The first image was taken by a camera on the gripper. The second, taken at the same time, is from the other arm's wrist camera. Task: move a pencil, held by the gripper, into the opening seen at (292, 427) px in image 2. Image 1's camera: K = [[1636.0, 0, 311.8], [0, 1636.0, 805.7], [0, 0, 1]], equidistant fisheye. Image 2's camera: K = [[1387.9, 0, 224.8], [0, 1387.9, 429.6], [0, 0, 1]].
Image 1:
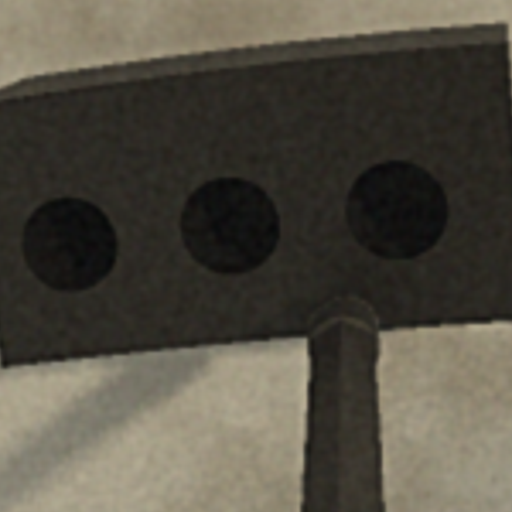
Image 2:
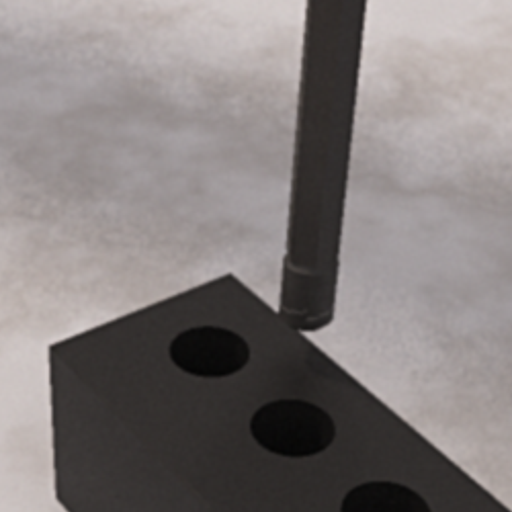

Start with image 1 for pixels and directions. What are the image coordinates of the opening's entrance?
(229, 226)

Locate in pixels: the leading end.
(343, 323)

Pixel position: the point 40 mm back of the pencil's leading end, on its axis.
(344, 468)

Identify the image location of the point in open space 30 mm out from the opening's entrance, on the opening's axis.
(177, 290)

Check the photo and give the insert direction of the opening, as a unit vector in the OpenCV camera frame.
[0.11, -0.52, 0.85]

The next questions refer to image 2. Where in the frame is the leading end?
(305, 321)

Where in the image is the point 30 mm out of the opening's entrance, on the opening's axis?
(314, 231)

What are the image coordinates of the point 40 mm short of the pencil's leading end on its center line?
(333, 28)

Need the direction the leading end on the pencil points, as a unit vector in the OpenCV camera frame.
[-0.05, 0.80, 0.59]

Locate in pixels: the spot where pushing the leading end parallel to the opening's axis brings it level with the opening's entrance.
(302, 349)

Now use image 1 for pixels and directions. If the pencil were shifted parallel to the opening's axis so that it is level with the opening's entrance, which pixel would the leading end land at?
(348, 312)

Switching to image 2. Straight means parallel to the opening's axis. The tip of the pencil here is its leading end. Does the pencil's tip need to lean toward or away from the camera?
It needs to lean away from the camera.

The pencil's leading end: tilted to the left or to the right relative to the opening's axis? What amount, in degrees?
right, 0.8 degrees

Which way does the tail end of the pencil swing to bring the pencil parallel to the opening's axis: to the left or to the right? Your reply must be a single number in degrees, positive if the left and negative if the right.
-0.8

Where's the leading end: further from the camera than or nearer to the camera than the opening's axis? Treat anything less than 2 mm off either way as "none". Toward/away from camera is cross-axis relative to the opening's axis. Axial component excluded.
further

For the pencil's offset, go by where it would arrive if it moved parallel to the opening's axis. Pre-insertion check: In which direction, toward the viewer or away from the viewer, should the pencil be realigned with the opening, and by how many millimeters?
Toward the viewer, 15.9 mm

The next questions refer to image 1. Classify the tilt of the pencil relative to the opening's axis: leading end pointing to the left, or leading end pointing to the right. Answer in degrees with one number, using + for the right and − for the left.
-5.5

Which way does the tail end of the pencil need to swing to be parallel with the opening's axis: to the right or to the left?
left
